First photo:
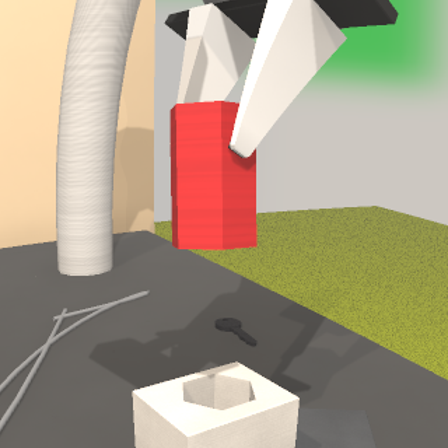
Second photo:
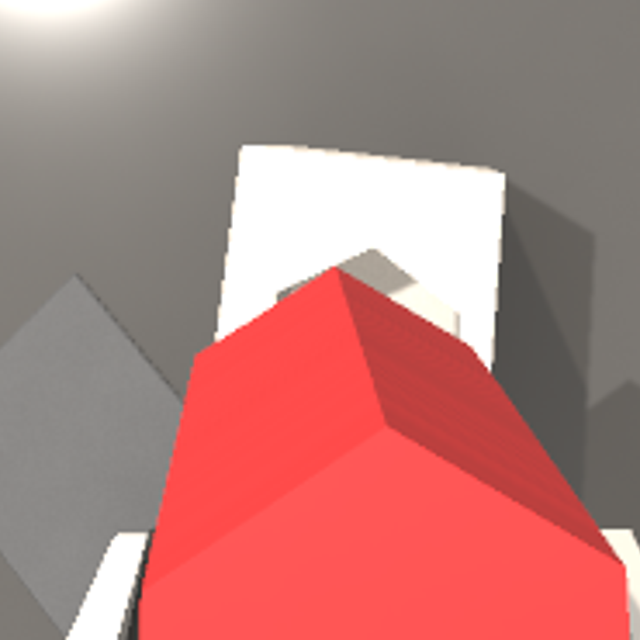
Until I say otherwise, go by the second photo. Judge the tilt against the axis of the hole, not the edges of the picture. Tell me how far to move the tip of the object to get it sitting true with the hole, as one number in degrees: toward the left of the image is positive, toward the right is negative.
-8°
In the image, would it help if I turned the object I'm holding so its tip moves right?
Yes
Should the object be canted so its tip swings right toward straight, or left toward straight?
Right
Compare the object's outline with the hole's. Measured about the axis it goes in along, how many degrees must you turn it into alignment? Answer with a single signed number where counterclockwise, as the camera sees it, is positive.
-7 degrees
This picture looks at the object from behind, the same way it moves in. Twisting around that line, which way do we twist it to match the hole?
Clockwise.
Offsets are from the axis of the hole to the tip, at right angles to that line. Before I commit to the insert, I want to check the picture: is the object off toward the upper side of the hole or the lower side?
It's off toward the upper side in the picture.
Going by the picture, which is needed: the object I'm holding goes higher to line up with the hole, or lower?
lower
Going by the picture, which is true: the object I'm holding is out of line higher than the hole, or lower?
higher
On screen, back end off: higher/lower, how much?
Lower, 4°
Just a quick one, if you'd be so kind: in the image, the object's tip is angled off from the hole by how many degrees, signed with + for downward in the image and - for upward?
-4°
